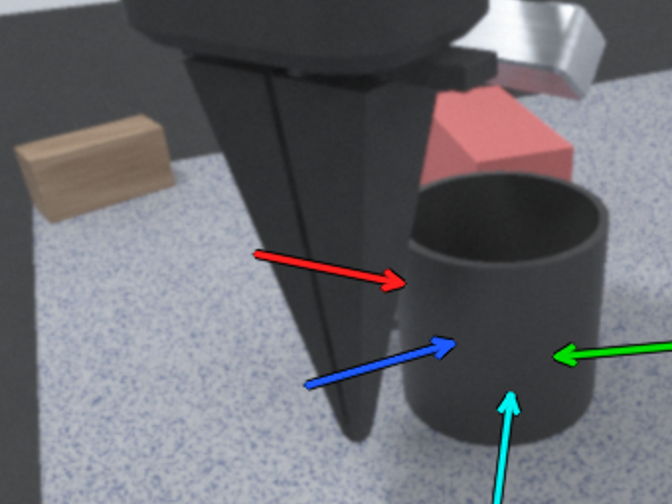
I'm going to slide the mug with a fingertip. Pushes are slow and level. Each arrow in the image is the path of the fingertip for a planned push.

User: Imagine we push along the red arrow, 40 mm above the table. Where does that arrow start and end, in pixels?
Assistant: From (256, 254) to (401, 283)

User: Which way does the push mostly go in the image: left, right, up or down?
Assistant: right

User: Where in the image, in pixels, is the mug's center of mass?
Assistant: (484, 314)

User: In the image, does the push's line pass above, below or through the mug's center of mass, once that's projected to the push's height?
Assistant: Through it

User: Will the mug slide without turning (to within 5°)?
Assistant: Yes
